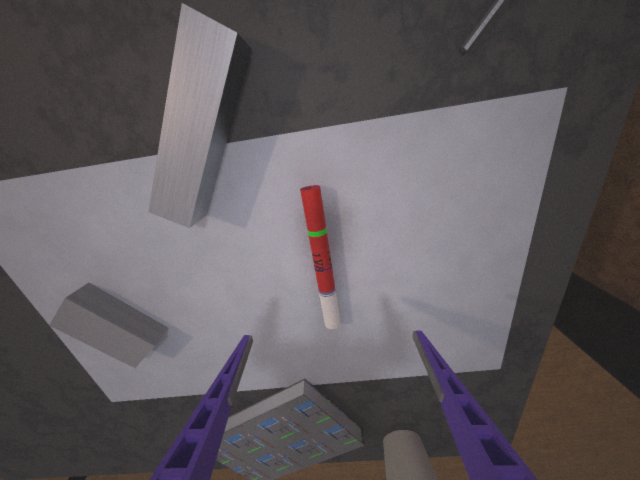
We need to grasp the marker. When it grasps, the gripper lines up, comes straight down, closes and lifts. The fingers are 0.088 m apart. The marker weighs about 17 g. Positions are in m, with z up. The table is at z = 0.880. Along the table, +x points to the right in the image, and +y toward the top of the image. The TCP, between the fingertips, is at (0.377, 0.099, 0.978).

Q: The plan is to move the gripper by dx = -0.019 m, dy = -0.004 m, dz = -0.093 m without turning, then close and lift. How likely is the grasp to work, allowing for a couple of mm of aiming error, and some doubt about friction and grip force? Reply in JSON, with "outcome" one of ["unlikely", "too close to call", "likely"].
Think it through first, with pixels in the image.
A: Open fingertips: (260, 261) and (356, 257)
Their height above the table: 0.004 m
Way in: clear.
The fingers overlap it by 0.012 m from their tips.
Width at the pads: 0.015 m
Once gripped, the pads press on it about 5° from head-on.
Weight: about 17 g
Center of mass: (322, 264), 0.004 m horizontally from the middle of where it's gripped
The pads can hold that.
Answer: {"outcome": "likely"}
